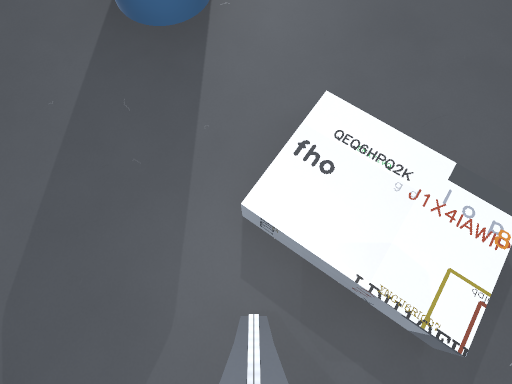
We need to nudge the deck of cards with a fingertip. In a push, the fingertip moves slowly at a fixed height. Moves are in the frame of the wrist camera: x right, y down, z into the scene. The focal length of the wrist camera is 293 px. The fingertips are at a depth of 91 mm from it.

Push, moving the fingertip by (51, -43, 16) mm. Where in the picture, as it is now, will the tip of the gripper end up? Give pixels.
(393, 196)

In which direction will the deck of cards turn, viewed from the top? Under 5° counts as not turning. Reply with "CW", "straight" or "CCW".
straight

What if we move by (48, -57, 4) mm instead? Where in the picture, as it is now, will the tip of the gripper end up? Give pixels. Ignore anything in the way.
(402, 154)

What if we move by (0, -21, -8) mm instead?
(253, 276)
